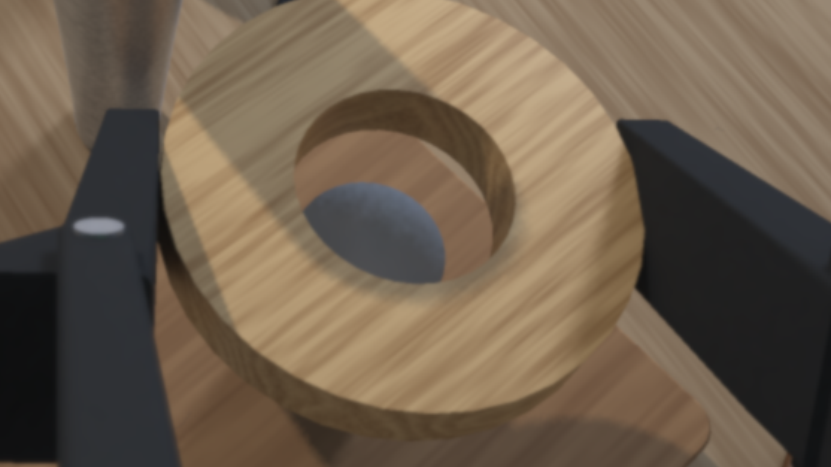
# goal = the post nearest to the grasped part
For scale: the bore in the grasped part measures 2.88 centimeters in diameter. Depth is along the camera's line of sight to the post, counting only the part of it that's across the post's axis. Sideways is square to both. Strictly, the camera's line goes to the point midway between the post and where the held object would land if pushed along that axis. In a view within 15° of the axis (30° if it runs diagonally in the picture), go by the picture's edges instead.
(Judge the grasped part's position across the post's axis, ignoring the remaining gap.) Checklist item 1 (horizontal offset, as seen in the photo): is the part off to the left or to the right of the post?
Right
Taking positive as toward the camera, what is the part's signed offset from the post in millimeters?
+0.7 mm
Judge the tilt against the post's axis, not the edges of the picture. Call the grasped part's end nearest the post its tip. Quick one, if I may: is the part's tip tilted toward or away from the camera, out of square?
Toward
